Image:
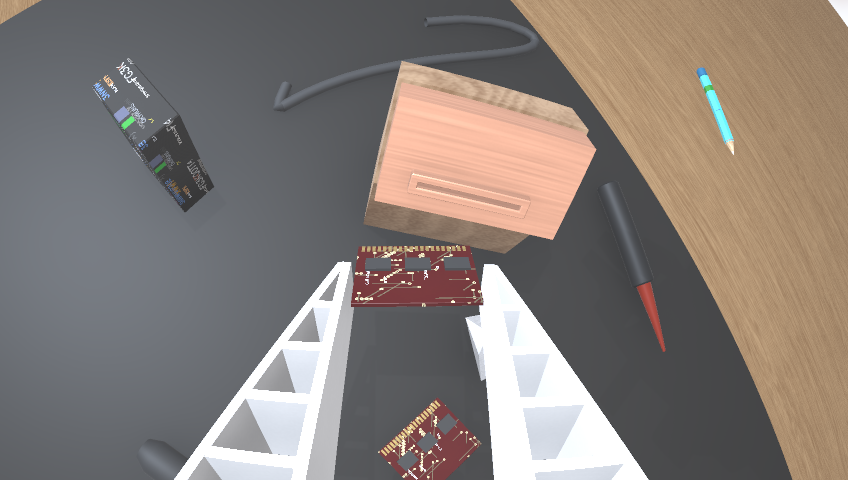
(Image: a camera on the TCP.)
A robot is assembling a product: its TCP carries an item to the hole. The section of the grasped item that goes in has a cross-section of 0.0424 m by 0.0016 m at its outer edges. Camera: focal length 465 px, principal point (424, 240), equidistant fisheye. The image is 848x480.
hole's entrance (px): (470, 197)
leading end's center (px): (414, 247)
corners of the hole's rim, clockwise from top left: (418, 183), (521, 206), (519, 211), (417, 188)
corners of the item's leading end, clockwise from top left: (359, 246), (469, 245), (468, 248), (359, 249)
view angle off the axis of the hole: 32 deg
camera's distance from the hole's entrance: 18.6 cm
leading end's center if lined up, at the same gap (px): (474, 222)
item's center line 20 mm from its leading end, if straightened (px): (413, 282)
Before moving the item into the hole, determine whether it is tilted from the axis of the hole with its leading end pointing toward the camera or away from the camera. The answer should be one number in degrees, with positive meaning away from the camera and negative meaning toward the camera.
6
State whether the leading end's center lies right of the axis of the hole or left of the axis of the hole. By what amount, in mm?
22.9 mm left
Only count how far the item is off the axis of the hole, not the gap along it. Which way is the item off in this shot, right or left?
It's off to the left.
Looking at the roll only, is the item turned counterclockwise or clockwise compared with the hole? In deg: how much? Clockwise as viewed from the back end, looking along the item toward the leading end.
13 deg counterclockwise
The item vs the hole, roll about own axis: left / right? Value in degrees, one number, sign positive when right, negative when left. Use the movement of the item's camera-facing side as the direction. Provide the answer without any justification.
-13
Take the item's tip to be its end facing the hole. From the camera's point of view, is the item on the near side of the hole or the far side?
The far side.
